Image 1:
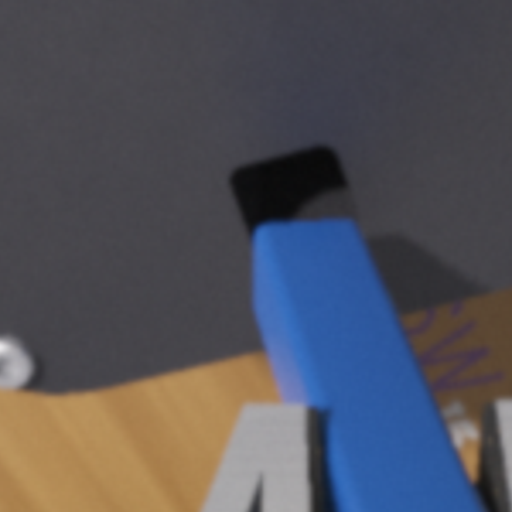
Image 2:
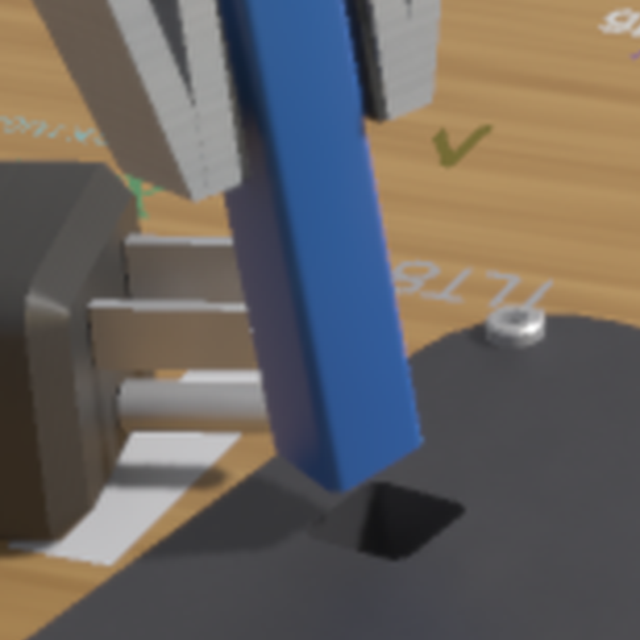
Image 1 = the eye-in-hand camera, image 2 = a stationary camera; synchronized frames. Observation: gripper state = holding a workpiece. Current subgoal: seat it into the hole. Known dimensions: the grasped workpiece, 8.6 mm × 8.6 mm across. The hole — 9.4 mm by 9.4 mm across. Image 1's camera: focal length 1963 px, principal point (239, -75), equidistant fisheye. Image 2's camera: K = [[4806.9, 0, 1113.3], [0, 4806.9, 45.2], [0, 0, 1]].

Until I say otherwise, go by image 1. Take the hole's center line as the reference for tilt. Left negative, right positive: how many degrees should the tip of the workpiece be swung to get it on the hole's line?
9°
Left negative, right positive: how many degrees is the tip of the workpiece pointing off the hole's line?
-9°
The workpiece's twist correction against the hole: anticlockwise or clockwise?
The twist correction is anticlockwise.
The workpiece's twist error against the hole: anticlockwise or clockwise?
The twist error is clockwise.
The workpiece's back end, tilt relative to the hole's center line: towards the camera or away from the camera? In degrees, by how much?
Towards, 7°
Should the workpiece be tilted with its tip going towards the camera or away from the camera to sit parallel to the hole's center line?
Towards
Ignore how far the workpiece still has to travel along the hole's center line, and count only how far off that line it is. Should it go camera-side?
Yes.
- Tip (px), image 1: (307, 269)
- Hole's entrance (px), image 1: (295, 202)
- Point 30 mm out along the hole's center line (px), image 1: (291, 421)
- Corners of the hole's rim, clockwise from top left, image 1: (223, 170), (333, 140), (366, 234), (259, 262)
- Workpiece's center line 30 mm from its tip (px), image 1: (378, 462)
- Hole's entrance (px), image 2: (386, 520)
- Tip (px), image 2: (347, 443)
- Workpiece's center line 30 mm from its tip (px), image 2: (287, 127)
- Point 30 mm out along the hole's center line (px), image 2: (355, 165)
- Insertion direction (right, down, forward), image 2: [0.01, 0.91, 0.42]
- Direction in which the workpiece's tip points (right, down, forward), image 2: [0.05, 0.80, 0.59]
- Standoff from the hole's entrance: 5.9 mm
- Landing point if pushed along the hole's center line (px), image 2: (353, 512)
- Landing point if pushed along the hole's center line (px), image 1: (307, 231)
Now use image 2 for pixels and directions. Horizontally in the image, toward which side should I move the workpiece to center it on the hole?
The right.
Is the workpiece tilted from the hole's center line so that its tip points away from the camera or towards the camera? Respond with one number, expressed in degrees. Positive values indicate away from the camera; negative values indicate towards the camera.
11
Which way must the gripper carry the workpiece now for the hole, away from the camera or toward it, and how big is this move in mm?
Toward the camera, 1.7 mm.
